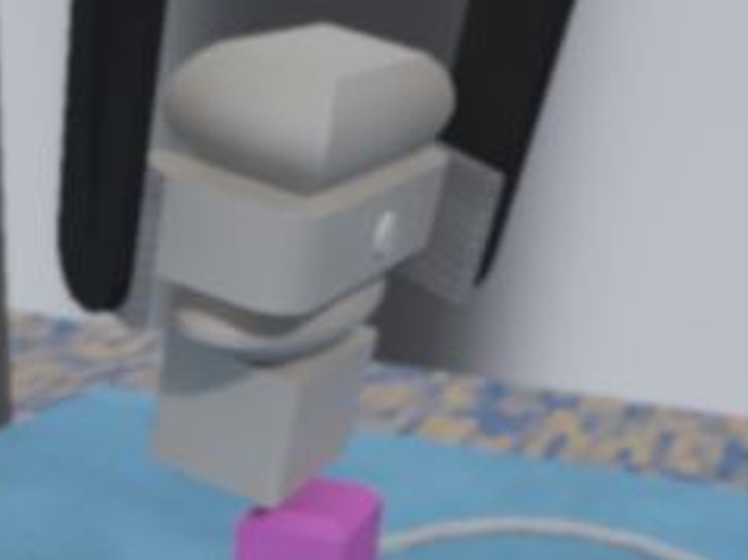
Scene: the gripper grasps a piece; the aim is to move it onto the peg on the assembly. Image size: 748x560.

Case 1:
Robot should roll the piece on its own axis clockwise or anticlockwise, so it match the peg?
anticlockwise
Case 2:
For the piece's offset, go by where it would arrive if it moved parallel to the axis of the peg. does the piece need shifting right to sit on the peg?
yes
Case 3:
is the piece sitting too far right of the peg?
no
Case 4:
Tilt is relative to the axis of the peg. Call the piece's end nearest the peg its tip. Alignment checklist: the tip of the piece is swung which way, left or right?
left
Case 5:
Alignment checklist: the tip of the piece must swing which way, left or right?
right
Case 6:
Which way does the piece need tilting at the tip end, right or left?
Right
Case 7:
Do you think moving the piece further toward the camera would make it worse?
No
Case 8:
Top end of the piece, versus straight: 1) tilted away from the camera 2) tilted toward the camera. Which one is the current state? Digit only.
2
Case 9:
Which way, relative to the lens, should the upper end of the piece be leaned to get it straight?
Away from the lens
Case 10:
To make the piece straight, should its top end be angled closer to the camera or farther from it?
It should be angled farther from the camera.
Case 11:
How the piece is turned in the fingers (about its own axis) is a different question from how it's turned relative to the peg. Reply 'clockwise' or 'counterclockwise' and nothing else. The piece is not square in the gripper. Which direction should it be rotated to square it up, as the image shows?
clockwise
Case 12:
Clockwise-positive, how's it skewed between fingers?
-29°
